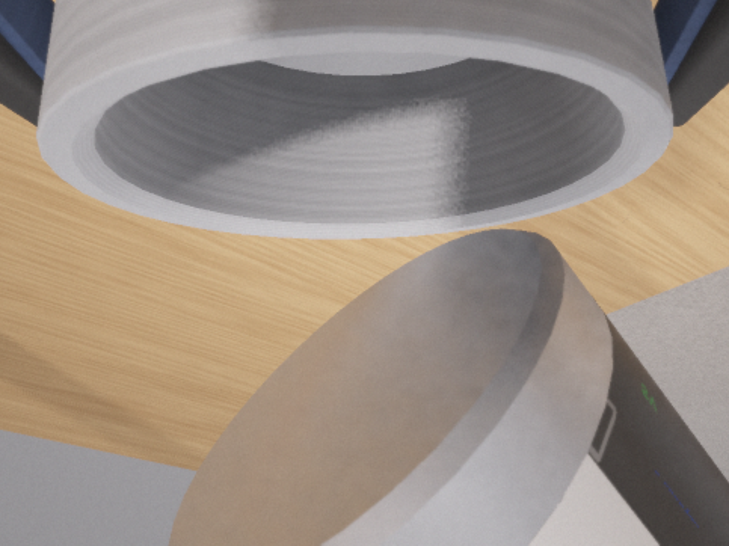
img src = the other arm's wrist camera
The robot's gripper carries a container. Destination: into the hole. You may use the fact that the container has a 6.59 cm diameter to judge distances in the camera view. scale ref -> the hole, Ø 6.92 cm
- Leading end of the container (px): (354, 369)
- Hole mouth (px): (369, 182)
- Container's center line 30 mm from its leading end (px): (478, 515)
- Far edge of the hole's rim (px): (368, 233)
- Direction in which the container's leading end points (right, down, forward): [-0.60, -0.78, -0.17]
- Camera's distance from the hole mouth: 8.3 cm
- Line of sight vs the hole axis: 73 deg
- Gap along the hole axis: 25 mm
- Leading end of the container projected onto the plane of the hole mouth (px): (351, 197)

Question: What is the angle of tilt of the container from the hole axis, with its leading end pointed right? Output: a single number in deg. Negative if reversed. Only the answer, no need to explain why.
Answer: -36

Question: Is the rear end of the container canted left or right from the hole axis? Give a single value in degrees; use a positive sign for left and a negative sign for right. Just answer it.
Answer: -36

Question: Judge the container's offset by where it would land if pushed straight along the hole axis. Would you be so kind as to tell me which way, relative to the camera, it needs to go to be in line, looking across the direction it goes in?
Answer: Toward the camera

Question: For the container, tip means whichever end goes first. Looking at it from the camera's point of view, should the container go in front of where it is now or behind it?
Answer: front

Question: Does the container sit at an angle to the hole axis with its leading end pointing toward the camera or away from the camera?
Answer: Toward

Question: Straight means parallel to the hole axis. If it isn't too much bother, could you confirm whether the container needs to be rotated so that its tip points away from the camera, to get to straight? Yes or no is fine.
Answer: Yes
